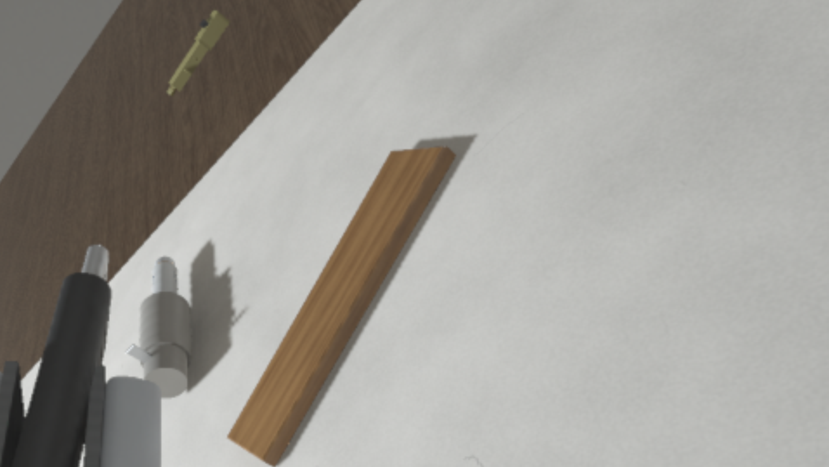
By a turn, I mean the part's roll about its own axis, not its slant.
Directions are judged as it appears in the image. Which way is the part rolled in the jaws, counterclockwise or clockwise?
clockwise

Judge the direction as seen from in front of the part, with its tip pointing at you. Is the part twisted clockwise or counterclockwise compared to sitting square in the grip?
counterclockwise
